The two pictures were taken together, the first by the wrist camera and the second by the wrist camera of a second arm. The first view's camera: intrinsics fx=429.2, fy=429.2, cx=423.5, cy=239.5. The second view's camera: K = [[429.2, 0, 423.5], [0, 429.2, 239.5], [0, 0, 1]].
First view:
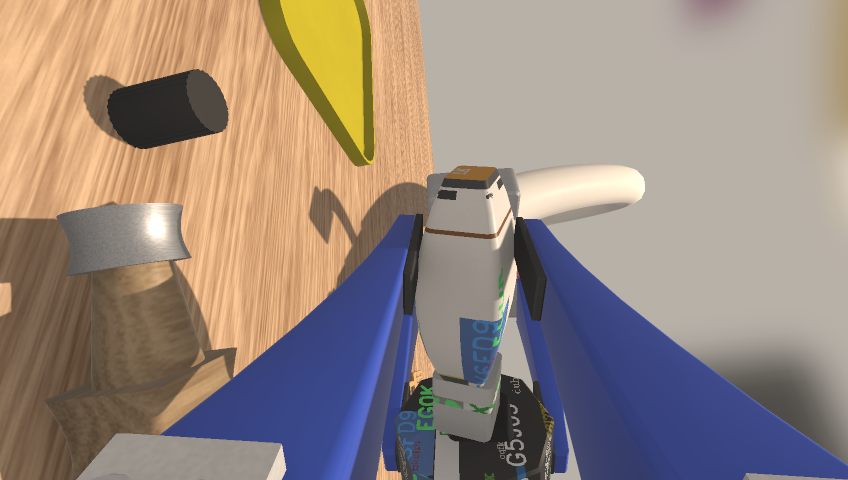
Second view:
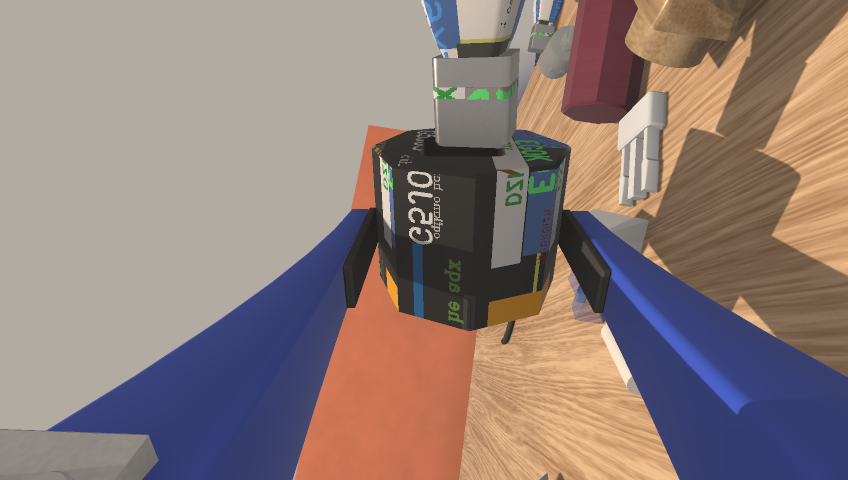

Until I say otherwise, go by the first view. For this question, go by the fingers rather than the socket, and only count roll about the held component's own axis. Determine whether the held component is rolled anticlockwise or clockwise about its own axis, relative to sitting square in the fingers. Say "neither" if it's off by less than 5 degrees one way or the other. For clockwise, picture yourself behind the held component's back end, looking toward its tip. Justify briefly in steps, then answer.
Across its tip, its midline runs from (441, 410) to (493, 422)
Square in the fingers, that would run from (440, 415) to (494, 417)
So it's rolled about 16° clockwise
So: clockwise
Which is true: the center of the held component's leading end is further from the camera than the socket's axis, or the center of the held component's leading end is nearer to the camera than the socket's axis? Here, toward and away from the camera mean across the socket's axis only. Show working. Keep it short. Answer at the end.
The first view: tip at (467, 416), socket at (479, 415)
The second view: tip at (477, 137), socket at (462, 146)
Let g be the gap along the axis, d the offset away from the first view's camera, and s the offset to the right in the first view
s ≈ -4.3 mm
In the first view it looks -0.5 mm out along the axis: 0.69 g + 0.73 d + 0.01 s = -0.5
In the second view it looks 2.4 mm out along the axis: 0.97 g - 0.24 d = 2.4
Solving: g = 1.9 mm, d = -2.4 mm
So: nearer
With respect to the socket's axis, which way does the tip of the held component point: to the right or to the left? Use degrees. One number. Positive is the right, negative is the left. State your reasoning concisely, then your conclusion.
Tip at (467, 416)
50 mm back along its center line: (469, 293)
If it were straight, that would be at (462, 297)
The difference has a component of 6.8 px to the right
At about 3.2 px/mm, that's 6.8 / 3.2 = 2.1 mm
Its back end leans asin(2.1 / 50) = 2° that way, so its tip points to the left
So: -2
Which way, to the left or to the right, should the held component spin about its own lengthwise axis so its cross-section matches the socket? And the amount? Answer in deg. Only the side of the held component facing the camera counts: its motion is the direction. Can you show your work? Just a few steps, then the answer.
Across its tip, its midline runs from (441, 410) to (493, 422)
Matched to the socket, that would run from (440, 415) to (494, 417)
So it's rolled about 15° to the left
So: right, 15 degrees
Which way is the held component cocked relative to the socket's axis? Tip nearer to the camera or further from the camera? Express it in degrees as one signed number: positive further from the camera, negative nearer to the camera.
-3
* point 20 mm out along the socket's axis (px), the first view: (478, 372)
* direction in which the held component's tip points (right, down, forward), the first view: [0.02, 0.93, 0.37]
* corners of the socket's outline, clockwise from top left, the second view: (424, 137), (498, 137), (507, 156), (419, 156)
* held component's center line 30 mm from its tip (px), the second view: (477, 22)
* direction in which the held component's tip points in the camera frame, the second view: [0.06, 0.88, 0.48]
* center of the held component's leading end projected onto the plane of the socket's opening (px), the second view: (476, 144)
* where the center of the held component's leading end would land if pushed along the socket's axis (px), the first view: (467, 420)
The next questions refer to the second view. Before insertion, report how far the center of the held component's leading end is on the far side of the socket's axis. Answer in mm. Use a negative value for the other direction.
2.5
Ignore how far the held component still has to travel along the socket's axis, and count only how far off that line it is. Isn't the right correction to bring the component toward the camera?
Yes
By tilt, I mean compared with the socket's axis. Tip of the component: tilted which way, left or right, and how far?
2° to the right
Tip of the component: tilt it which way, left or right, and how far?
2° to the left
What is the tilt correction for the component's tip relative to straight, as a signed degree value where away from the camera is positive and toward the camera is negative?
-3°
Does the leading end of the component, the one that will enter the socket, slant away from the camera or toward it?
away
